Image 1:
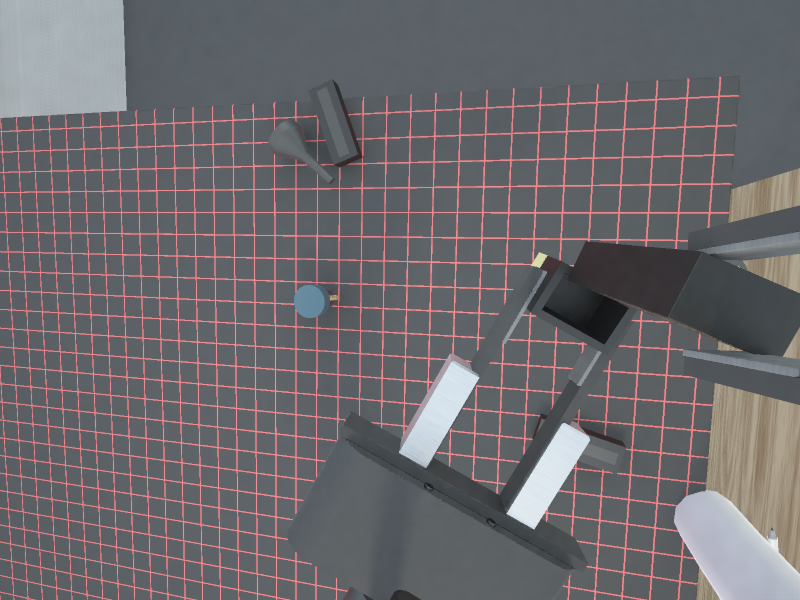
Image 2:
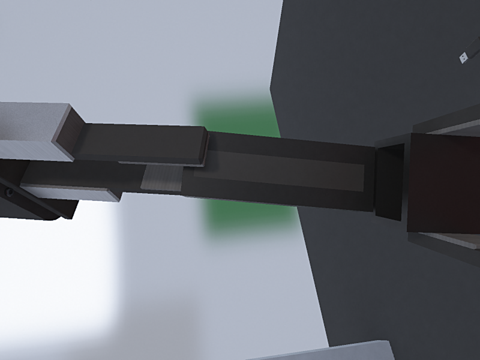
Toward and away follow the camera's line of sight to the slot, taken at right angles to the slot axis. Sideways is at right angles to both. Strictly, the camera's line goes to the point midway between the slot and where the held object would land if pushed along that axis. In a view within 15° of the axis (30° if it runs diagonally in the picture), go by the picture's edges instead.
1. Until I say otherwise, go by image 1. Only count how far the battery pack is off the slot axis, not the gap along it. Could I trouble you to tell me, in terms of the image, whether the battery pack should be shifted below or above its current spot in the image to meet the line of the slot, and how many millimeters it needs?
Below, 17.6 mm

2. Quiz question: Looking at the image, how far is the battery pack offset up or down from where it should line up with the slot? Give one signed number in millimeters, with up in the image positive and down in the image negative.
+17.6 mm

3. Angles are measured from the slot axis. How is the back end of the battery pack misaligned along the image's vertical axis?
Tilted up

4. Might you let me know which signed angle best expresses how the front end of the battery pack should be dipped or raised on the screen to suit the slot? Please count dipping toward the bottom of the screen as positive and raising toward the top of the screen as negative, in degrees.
-2°

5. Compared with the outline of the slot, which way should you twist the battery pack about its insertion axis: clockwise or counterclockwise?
Twist it clockwise.

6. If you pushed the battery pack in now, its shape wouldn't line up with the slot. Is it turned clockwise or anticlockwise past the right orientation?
It's turned anticlockwise past it.

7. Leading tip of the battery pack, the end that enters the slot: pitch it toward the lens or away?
Away

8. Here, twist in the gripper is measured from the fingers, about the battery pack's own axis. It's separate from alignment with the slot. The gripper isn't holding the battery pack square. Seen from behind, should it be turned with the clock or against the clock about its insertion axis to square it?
It should be turned against the clock.

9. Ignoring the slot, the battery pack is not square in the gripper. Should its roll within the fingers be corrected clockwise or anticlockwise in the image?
Anticlockwise

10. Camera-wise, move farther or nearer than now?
Nearer

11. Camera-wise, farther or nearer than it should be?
Farther

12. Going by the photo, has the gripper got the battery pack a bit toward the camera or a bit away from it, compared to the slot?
A bit away from the camera, 0.8 mm.
